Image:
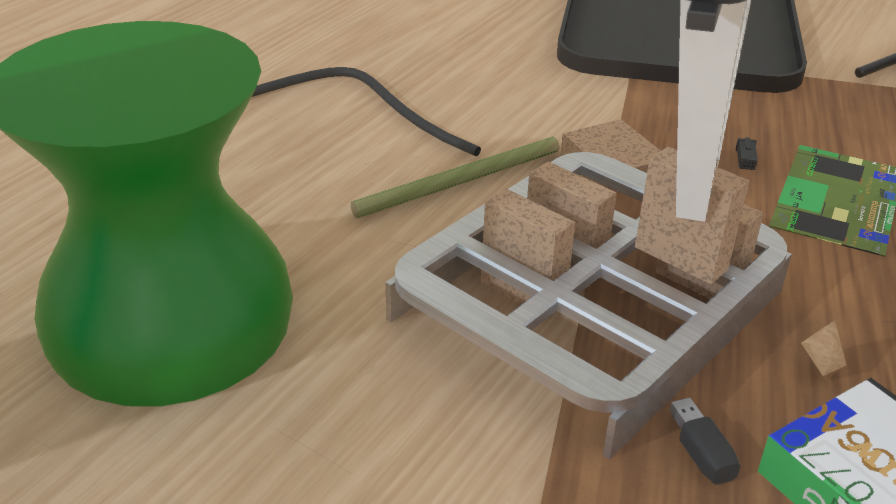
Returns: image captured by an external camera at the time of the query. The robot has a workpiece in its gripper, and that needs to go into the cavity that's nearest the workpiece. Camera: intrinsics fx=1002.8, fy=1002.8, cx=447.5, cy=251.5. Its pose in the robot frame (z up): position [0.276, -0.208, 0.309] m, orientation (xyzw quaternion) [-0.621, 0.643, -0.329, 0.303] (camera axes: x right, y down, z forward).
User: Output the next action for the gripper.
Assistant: Shift the workpiece 2.8 mm to the left and 6.1 mm toward the viewer. Then guide it straight in.
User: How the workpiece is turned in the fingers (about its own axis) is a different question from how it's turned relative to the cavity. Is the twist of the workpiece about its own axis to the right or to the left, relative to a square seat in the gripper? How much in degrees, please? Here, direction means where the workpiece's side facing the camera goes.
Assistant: 23° left
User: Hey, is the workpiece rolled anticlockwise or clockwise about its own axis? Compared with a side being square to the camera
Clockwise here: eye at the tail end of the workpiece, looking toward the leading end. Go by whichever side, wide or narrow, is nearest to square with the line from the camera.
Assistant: clockwise
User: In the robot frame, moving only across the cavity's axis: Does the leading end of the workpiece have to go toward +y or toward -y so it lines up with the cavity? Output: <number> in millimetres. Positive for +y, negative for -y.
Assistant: 4.6
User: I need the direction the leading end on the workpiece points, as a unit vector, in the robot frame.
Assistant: [0.00, 0.00, -1.00]
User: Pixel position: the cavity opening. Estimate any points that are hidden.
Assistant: (672, 267)
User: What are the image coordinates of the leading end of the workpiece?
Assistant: (680, 258)
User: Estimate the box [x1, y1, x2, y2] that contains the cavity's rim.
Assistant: [613, 235, 731, 301]
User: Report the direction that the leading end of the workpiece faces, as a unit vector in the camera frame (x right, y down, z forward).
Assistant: [-0.02, 0.80, 0.60]
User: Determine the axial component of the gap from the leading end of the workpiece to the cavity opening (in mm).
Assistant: 0.5
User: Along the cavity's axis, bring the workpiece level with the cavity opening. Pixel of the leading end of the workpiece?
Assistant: (680, 259)
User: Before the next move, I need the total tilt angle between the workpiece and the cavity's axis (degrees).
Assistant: 0
